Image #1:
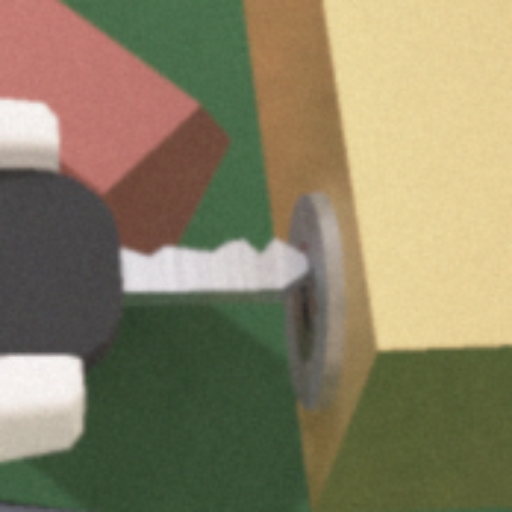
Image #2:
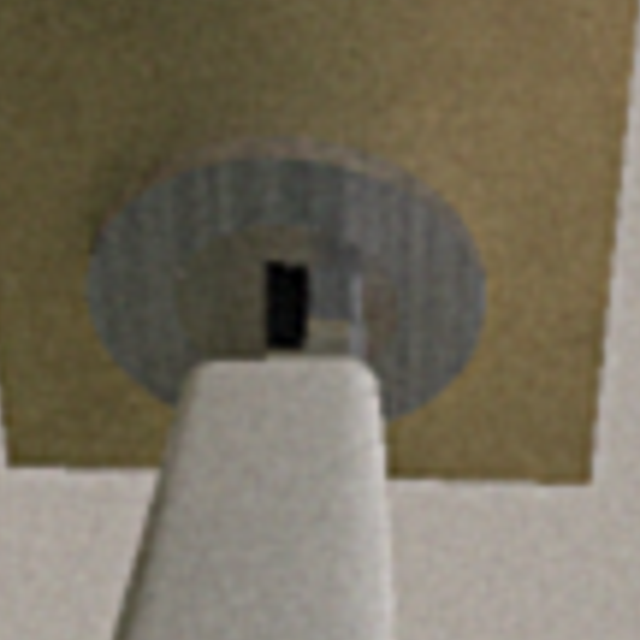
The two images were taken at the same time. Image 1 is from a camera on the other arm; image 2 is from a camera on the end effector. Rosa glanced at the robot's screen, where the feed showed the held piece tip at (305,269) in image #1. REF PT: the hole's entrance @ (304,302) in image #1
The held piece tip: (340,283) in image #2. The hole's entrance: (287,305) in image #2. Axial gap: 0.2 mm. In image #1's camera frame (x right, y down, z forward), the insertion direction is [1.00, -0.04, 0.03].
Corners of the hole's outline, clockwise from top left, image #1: (303,267), (311,324), (306,337), (299,281)
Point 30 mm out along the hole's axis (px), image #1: (14,314)
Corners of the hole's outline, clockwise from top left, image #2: (262,260), (309,262), (310,349), (265,347)
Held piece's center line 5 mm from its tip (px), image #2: (335,346)
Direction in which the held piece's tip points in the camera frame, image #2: [-0.04, -0.72, 0.70]
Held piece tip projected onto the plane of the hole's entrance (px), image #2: (340,281)
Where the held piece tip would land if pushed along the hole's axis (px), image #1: (307,269)

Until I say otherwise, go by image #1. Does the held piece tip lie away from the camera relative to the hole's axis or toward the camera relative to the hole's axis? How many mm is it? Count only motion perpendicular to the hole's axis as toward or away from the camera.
Toward, 1.4 mm

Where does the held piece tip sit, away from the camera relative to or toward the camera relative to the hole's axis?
Toward

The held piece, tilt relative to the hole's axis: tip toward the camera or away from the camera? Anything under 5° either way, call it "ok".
ok

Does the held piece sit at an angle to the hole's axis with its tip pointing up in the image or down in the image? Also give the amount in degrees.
Down, 1°
